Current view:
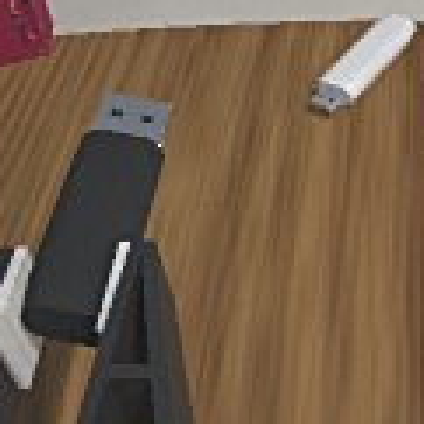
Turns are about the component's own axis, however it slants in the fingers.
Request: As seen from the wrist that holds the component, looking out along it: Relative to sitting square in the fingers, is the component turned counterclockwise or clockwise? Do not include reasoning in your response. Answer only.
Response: Clockwise
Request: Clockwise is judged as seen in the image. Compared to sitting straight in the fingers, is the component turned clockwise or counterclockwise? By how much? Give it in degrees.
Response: Clockwise, 18.6°
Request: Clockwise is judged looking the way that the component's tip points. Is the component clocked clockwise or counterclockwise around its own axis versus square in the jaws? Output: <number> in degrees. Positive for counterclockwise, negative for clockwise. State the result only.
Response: -18.6
